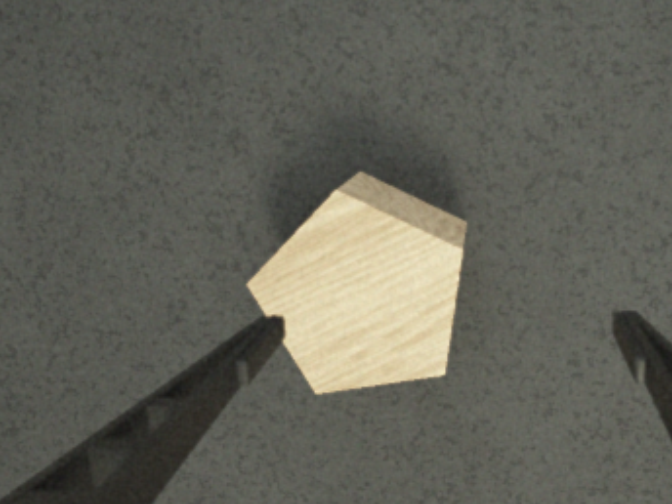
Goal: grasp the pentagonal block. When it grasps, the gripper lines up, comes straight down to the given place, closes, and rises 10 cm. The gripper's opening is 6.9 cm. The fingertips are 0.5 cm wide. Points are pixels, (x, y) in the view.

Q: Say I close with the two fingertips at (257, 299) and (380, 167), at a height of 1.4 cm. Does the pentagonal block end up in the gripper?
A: Yes.
